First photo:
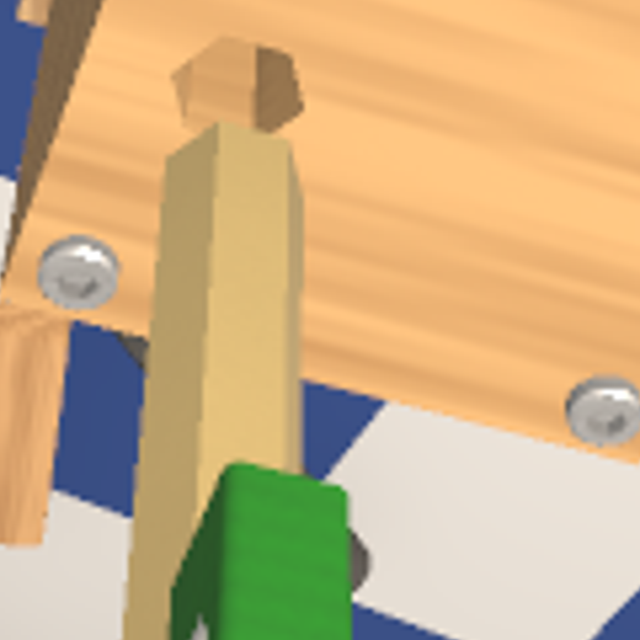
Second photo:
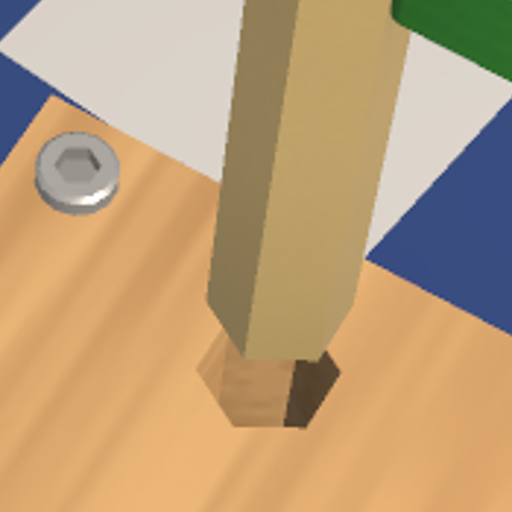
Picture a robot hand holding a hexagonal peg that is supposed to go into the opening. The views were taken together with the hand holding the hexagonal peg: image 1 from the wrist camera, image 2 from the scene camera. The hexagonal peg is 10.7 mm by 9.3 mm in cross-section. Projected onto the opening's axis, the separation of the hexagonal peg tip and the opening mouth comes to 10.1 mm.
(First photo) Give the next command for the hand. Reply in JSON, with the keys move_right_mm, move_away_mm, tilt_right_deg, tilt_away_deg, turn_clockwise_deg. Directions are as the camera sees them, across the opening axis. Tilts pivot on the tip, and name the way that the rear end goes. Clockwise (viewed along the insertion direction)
{"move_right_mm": -0.1, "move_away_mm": 0.0, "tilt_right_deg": 0, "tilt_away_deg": 0, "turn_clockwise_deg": 0}

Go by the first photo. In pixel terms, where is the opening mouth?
(237, 92)

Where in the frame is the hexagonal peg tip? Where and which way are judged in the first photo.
(234, 173)

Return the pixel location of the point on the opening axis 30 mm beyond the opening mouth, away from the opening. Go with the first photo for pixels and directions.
(224, 361)

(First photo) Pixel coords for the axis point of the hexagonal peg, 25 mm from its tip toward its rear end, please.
(223, 417)

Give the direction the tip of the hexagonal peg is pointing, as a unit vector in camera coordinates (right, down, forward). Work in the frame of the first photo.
[0.00, -0.46, 0.89]

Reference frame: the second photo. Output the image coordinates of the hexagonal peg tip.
(279, 306)

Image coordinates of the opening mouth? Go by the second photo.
(268, 370)

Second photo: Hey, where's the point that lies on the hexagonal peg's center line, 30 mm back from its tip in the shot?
(317, 79)

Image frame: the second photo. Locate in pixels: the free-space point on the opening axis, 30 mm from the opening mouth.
(304, 161)

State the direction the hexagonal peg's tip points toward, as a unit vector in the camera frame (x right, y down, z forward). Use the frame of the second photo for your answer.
[-0.11, 0.41, 0.91]

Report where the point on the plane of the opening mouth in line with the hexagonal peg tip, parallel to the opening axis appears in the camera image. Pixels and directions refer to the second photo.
(268, 371)

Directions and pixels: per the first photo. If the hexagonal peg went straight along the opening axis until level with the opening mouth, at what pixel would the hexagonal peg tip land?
(238, 92)
